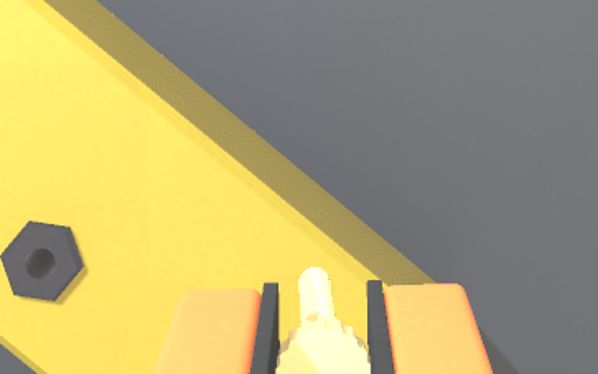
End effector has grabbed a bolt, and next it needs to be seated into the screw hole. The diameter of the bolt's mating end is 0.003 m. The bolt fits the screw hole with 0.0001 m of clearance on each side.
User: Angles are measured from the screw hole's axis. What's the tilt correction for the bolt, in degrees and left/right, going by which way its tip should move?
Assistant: 2° left

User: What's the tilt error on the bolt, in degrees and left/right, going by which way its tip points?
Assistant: 2° right

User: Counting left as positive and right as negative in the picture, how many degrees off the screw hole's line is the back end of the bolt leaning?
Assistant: 2°

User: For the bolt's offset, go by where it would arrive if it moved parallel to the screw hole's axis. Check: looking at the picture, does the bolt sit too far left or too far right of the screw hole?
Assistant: Too far right

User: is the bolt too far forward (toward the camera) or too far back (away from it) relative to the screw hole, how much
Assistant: too far forward, 9.7 mm

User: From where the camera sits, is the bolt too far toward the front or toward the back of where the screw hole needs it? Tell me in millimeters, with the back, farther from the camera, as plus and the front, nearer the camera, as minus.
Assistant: -9.7 mm
